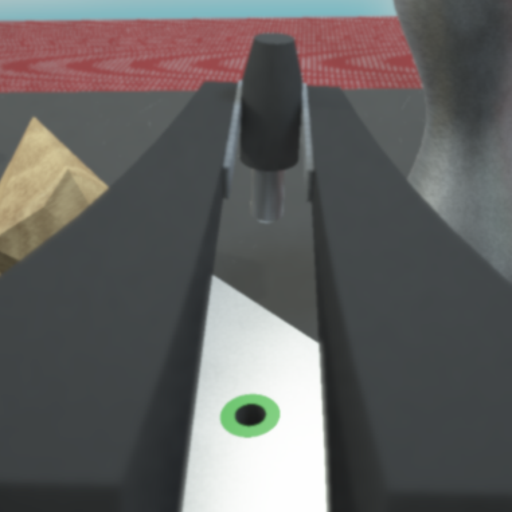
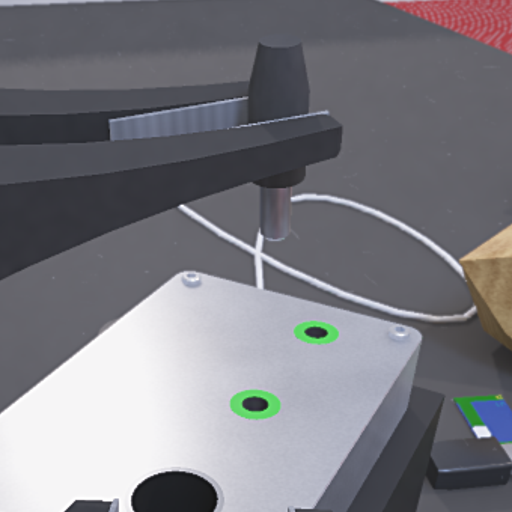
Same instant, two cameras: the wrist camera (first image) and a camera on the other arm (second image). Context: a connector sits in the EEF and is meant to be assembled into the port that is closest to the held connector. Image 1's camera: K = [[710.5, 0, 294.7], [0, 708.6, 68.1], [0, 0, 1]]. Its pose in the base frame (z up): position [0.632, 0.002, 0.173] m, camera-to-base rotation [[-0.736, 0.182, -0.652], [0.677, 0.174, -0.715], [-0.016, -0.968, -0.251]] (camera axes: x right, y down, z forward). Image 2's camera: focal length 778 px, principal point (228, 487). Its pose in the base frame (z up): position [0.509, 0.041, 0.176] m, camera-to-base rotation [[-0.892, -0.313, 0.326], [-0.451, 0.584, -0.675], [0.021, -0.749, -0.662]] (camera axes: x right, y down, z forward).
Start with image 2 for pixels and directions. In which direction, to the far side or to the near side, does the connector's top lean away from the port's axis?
Near side
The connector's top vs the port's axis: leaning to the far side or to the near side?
Near side
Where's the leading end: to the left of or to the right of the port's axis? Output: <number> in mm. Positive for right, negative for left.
1.9
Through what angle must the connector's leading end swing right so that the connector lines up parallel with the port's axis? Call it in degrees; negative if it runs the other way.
-2
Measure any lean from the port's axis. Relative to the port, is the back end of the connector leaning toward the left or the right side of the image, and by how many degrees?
Toward the left side, 2 degrees
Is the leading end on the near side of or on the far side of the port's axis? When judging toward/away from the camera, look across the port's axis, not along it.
Near side
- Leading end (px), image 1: (266, 217)
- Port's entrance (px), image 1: (250, 414)
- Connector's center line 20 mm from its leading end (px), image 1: (271, 107)
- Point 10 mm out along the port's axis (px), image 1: (248, 367)
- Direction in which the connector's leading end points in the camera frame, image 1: [-0.05, 0.95, 0.31]
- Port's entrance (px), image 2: (255, 404)
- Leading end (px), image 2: (274, 235)
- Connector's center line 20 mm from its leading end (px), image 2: (277, 120)
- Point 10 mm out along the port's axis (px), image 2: (257, 364)
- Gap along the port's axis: 39.4 mm
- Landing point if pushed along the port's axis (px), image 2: (263, 414)
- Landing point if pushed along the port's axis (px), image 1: (272, 413)
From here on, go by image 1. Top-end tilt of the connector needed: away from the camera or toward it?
The top end needs tilting 4° away from the camera.
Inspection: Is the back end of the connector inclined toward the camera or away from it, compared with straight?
The back end is inclined 4° toward the camera.
